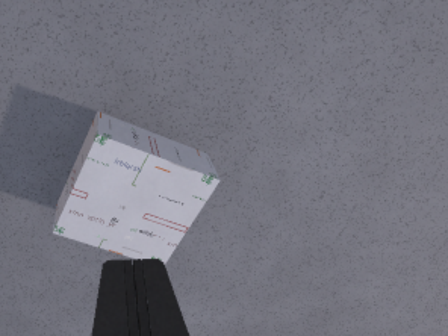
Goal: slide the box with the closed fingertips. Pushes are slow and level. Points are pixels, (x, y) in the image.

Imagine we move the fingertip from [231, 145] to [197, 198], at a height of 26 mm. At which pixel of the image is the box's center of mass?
[131, 192]

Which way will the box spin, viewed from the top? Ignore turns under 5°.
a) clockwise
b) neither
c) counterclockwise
a
